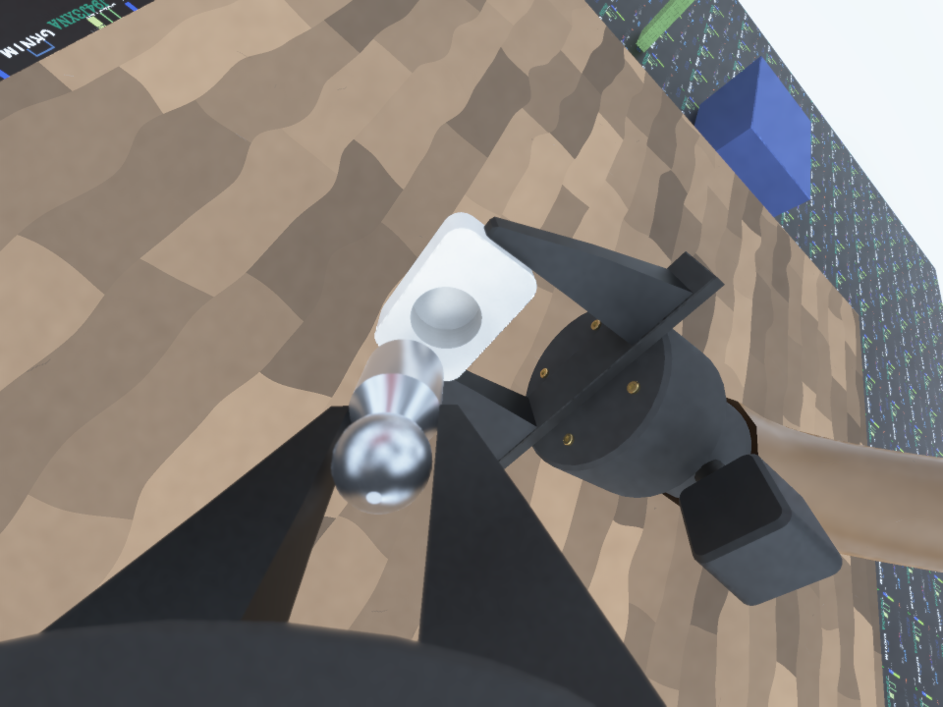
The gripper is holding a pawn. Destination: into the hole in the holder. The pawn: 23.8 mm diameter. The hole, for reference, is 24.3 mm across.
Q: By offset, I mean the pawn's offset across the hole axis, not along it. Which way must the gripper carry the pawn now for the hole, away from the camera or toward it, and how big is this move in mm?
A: Toward the camera, 9.1 mm.

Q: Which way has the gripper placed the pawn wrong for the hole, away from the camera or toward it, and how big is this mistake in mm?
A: Away from the camera, 9.1 mm.

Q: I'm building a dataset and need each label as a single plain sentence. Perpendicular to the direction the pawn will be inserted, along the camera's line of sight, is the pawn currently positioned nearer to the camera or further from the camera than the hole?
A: It is positioned further from the camera.

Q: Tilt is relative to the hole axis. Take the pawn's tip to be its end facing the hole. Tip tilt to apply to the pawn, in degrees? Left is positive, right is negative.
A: +2°

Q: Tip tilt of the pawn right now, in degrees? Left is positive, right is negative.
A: -2°

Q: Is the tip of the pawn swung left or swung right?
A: It's swung right.

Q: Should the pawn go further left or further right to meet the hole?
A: right

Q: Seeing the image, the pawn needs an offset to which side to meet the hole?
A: The right

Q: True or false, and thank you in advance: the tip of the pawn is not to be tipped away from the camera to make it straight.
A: True

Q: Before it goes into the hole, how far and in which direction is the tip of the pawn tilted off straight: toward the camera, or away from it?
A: 10° away from the camera

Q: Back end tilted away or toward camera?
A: toward
